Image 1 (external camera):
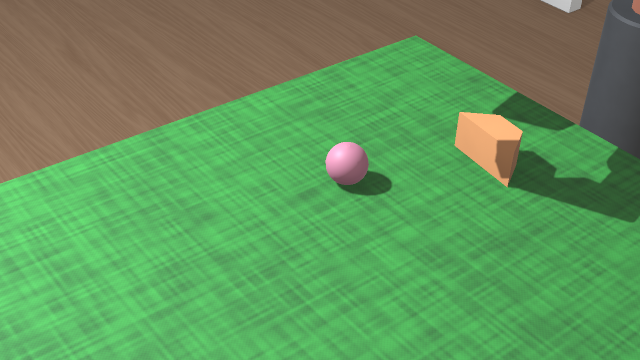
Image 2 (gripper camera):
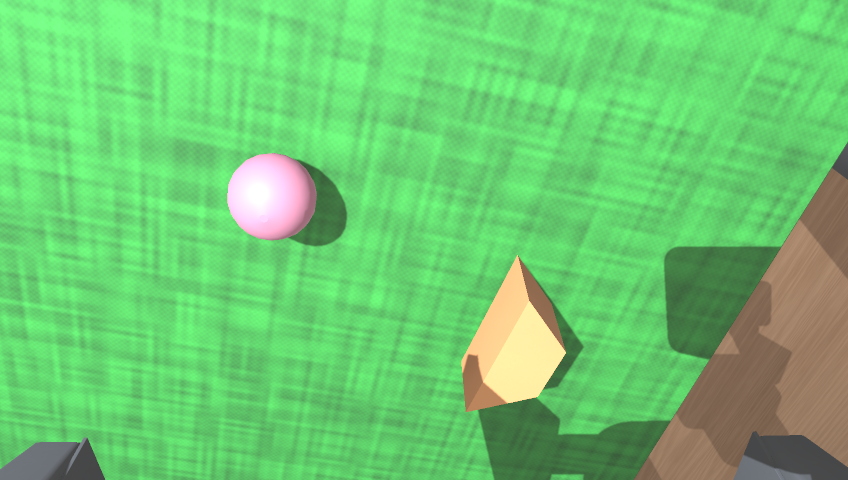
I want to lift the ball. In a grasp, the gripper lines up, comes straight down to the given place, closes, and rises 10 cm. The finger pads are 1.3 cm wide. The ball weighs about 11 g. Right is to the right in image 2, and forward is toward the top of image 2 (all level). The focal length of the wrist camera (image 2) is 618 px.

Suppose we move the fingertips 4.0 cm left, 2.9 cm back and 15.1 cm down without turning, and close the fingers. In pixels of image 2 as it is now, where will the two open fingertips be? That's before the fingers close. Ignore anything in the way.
(186, 189) and (446, 187)

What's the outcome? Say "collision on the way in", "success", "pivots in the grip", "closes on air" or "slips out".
success

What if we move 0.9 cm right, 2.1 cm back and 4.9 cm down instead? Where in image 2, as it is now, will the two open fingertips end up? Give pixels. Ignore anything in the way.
(247, 354) and (663, 350)

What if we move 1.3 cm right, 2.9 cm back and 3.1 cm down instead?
(252, 431) and (700, 427)
